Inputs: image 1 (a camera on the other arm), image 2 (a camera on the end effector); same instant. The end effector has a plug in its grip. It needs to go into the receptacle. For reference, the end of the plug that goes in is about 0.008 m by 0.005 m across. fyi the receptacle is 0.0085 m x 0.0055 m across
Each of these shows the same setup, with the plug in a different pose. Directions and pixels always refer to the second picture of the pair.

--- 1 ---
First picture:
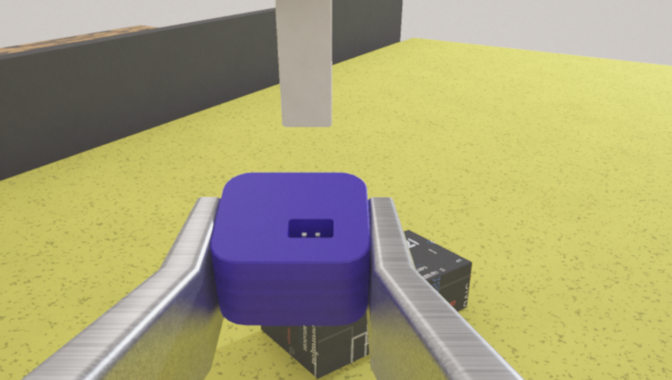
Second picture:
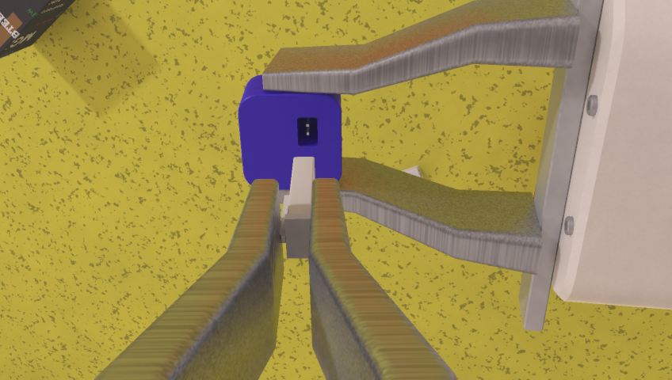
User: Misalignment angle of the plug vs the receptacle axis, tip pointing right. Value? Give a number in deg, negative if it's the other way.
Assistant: 0
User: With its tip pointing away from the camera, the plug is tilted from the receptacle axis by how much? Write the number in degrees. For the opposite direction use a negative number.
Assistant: 0
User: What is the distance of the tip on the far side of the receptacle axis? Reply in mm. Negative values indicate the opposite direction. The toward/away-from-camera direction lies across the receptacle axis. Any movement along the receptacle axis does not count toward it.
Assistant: 0.0
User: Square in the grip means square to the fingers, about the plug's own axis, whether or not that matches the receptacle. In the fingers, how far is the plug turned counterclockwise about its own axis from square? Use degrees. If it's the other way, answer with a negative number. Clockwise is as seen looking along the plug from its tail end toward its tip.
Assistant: 0
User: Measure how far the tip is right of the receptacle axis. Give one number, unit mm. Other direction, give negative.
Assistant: 0.0

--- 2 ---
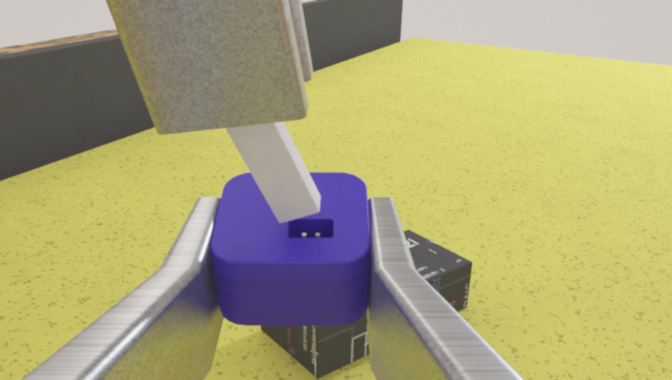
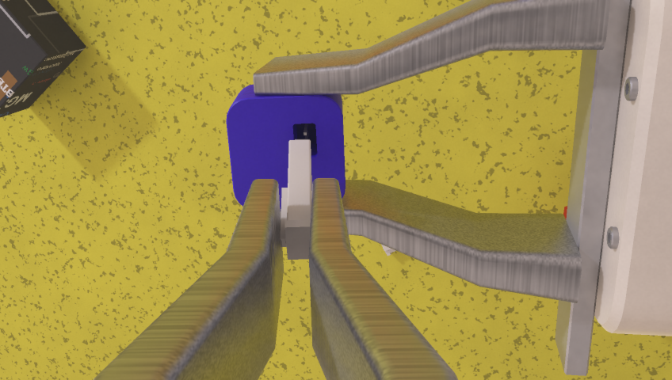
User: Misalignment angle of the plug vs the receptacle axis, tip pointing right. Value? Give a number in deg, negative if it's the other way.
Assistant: -5
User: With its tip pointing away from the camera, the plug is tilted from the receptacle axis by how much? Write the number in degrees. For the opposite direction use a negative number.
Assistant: -20
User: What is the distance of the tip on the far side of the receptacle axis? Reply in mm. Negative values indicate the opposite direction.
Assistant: 2.0
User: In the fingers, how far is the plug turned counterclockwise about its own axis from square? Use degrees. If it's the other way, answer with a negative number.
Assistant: 0
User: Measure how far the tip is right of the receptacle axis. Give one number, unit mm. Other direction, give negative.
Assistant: -0.7

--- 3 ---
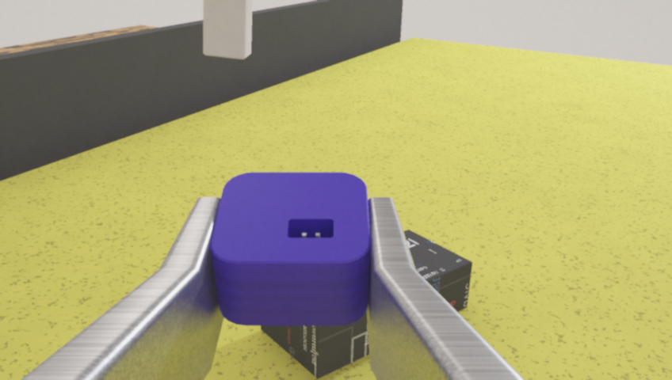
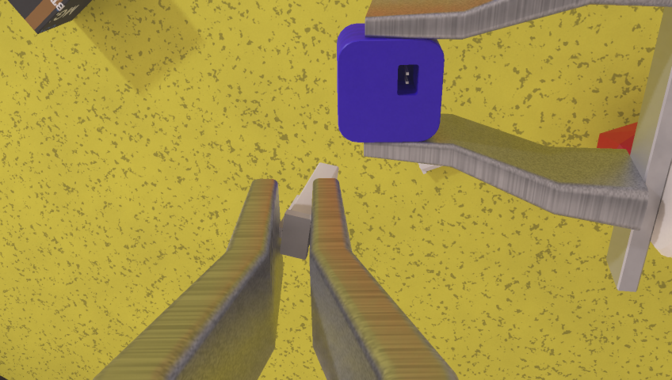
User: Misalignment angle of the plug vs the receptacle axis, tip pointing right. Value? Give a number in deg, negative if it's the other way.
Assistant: 12
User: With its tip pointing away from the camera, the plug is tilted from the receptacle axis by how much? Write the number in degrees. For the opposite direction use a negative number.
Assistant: 6
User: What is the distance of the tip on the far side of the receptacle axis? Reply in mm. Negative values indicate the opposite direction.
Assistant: 13.0
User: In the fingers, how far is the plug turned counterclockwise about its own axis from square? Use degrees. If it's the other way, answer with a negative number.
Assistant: -9
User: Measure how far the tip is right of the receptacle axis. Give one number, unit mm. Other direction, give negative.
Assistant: -23.2

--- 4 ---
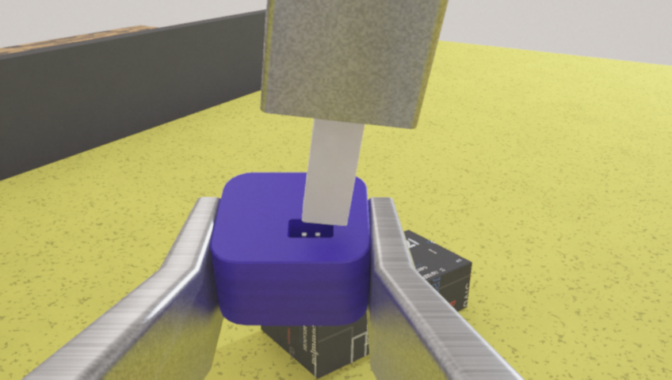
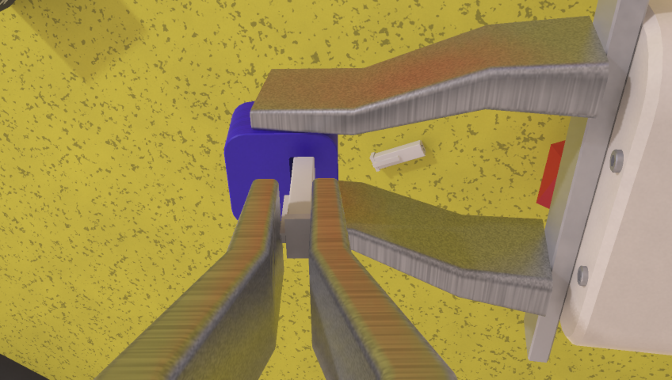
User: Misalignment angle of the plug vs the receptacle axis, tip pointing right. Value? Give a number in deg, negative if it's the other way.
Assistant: 0
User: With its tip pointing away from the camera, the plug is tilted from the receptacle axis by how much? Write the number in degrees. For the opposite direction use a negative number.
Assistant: 7
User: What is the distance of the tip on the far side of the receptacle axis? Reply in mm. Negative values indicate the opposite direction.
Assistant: -2.7
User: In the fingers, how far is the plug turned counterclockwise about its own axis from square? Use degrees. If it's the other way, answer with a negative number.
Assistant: 0
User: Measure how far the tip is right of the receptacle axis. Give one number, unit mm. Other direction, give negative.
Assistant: 0.9

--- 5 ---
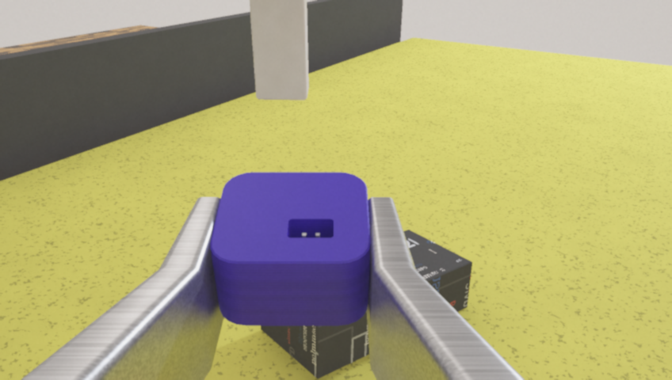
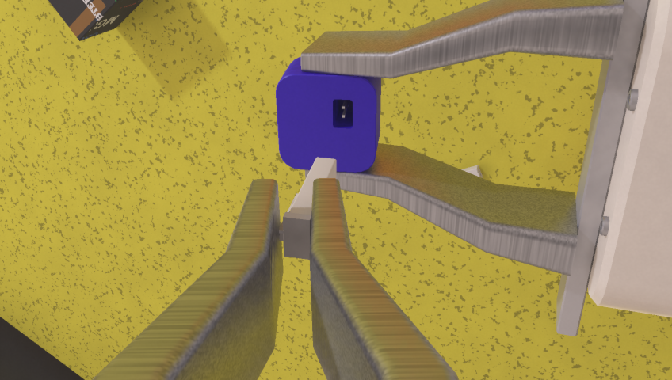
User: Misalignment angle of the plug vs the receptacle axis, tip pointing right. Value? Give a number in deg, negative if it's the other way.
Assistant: 3
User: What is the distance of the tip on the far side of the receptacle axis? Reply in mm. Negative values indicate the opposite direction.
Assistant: 3.8
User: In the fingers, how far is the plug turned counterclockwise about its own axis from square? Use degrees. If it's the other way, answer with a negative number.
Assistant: -2

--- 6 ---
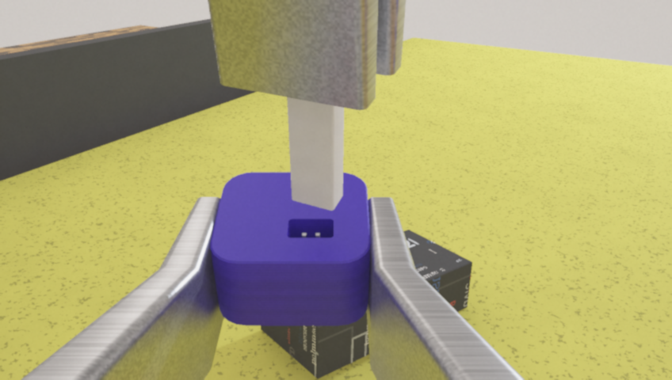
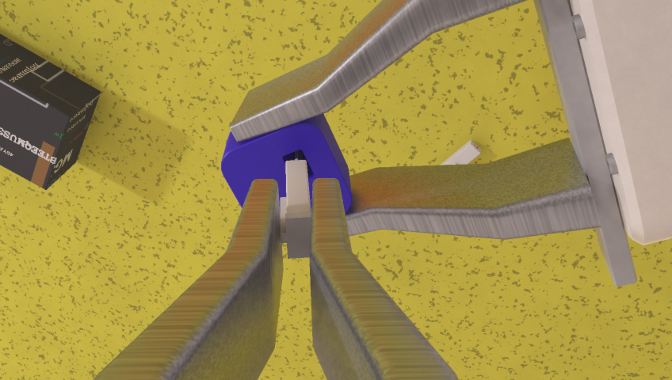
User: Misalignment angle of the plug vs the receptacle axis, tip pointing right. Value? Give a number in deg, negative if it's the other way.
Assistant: -2
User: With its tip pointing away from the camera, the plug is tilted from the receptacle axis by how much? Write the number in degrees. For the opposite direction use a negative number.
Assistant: 1
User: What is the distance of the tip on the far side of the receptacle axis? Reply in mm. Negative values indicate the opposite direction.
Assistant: -1.4
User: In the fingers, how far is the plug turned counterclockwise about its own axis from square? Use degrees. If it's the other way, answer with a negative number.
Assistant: 0
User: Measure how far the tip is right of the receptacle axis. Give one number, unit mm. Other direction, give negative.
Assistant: -0.3
